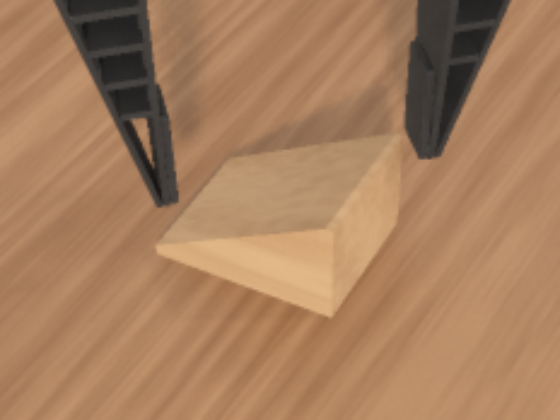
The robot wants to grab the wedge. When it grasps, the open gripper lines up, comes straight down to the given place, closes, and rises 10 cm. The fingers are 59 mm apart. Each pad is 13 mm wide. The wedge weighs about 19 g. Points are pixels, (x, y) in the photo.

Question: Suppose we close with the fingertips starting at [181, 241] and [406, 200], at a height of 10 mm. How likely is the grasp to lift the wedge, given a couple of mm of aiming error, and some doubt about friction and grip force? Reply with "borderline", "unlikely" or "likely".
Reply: unlikely
